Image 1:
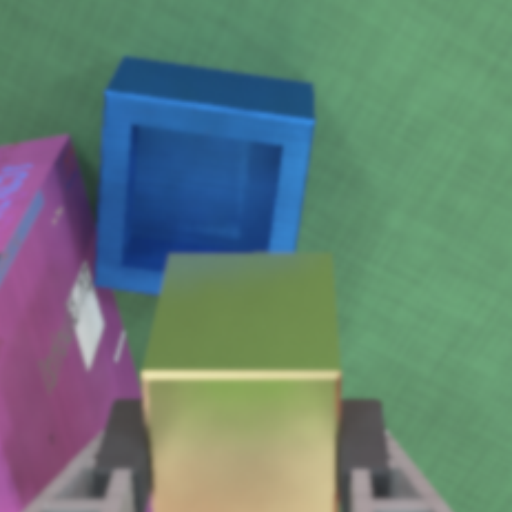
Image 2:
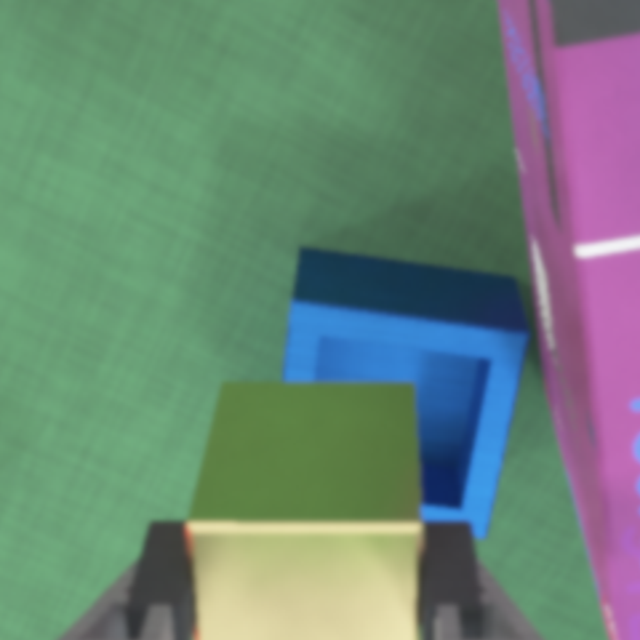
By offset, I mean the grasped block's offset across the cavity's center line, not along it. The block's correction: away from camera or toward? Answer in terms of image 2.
Away from the camera.
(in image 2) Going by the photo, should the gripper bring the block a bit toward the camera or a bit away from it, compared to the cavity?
A bit away from the camera, 7.3 mm.
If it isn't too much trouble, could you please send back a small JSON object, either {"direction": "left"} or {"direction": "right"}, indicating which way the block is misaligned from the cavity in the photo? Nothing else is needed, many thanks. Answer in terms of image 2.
{"direction": "left"}
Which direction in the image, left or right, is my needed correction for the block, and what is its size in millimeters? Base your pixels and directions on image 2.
Right, 9.3 mm
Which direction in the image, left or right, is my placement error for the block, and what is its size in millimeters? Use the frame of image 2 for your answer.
Left, 9.3 mm
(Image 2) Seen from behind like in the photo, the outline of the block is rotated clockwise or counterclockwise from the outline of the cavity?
counterclockwise
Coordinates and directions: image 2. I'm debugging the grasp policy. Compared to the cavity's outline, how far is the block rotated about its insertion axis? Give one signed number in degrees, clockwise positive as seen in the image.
-8°
